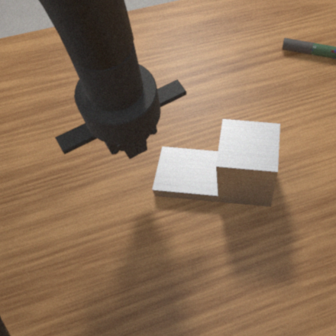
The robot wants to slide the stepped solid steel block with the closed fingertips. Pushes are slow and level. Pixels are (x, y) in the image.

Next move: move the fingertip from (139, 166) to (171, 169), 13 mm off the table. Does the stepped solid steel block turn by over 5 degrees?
No.
